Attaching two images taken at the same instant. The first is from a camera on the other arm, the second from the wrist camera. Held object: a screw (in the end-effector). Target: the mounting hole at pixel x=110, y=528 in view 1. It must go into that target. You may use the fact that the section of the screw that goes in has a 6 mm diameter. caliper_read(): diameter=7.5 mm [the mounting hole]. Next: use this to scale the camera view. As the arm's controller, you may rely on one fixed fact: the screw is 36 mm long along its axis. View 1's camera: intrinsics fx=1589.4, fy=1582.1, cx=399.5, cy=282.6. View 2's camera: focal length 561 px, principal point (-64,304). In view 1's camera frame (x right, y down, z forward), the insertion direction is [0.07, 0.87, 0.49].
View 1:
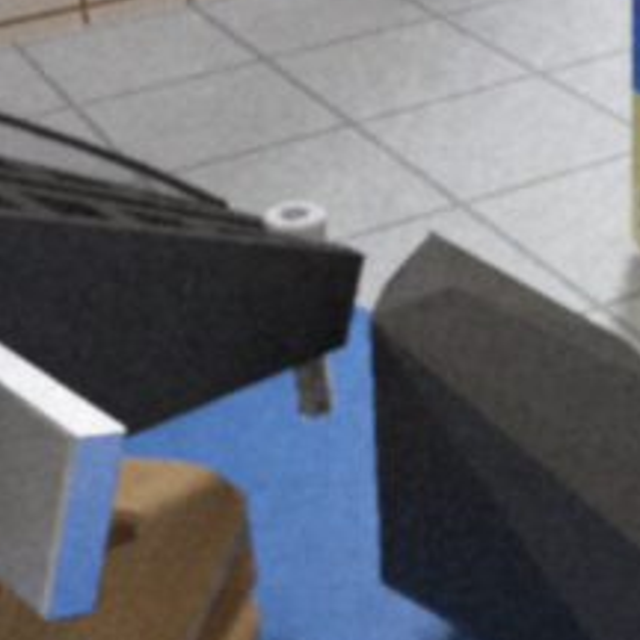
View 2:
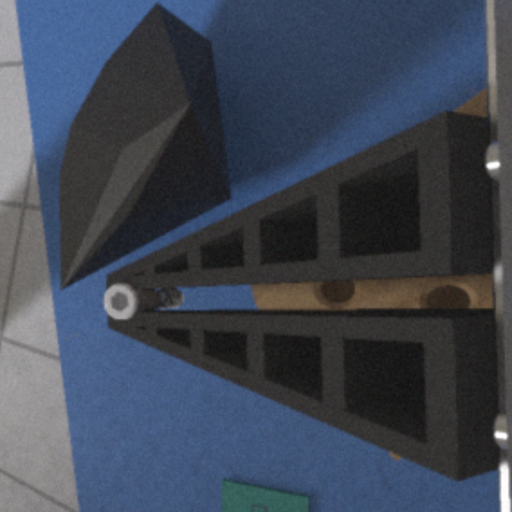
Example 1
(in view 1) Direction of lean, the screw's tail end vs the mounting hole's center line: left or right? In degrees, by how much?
0°

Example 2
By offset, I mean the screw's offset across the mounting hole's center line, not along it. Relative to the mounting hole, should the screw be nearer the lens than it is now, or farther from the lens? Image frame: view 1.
Nearer

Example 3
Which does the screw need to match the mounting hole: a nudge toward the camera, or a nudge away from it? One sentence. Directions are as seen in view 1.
It needs a nudge toward the camera.

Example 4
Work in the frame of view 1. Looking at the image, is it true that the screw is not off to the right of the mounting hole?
No

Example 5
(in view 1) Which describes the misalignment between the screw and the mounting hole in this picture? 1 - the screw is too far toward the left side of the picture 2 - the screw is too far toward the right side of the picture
2
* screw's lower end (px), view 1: (315,409)
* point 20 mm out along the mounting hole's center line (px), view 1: (88,416)
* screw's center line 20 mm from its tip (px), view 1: (303,302)
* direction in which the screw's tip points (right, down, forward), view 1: [0.07, 0.87, 0.49]
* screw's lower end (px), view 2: (174,298)
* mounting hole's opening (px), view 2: (336,288)
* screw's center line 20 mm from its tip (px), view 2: (145,299)
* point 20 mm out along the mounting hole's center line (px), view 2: (319,289)
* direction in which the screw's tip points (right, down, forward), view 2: [0.70, -0.03, 0.71]
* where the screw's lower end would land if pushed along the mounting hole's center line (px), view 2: (174,298)
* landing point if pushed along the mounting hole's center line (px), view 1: (315,409)

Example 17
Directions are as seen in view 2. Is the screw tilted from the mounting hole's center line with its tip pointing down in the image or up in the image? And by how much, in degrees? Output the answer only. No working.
0°
